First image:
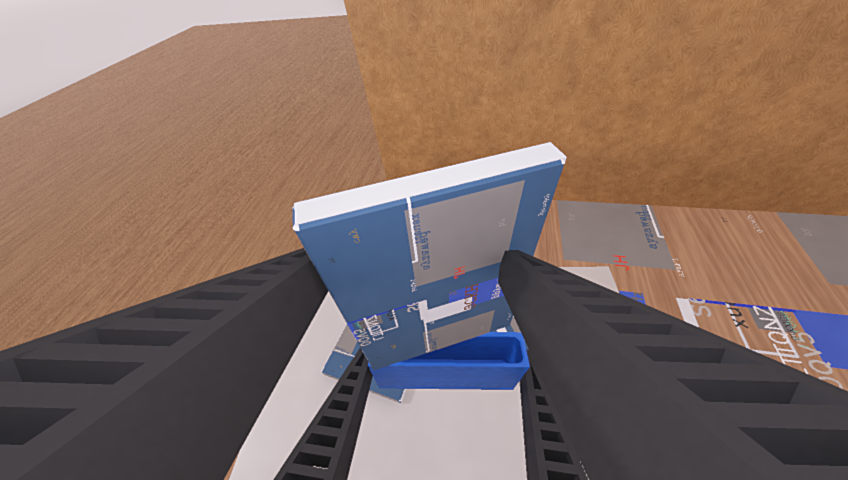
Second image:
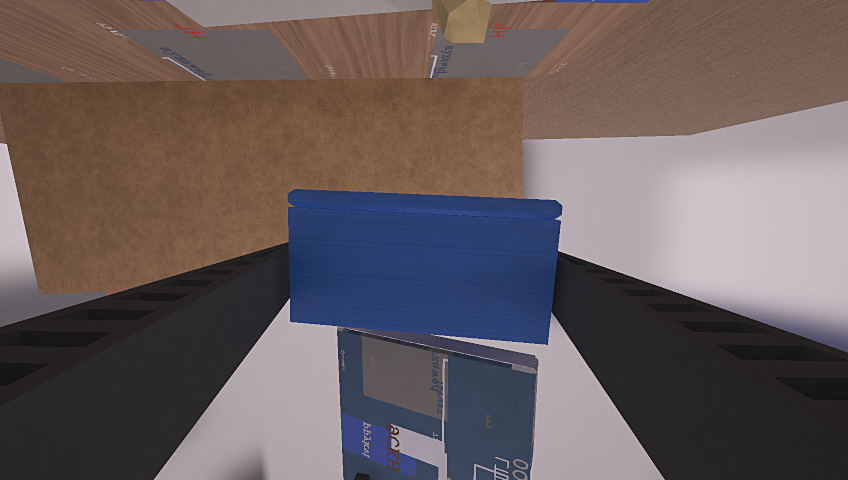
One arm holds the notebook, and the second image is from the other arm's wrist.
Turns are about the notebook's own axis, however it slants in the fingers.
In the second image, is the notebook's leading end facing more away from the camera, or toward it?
toward

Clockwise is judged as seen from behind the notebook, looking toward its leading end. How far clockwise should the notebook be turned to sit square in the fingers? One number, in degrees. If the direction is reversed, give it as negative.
+17.9

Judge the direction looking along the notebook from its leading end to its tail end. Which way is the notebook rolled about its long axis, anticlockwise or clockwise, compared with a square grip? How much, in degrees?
clockwise, 17.9 deg

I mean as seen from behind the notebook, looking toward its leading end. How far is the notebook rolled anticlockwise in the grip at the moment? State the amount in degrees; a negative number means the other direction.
+17.9

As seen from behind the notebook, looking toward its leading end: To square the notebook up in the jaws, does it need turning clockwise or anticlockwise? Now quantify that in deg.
clockwise, 17.9 deg
